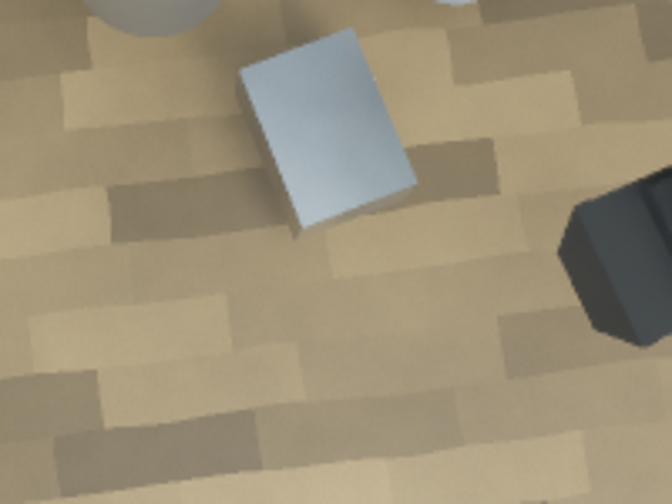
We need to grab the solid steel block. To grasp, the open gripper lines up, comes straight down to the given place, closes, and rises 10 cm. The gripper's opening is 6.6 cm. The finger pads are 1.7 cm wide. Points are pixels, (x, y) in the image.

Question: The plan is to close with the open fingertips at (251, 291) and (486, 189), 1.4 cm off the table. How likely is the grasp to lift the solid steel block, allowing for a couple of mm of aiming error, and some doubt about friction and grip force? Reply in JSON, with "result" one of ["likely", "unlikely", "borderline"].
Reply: {"result": "borderline"}
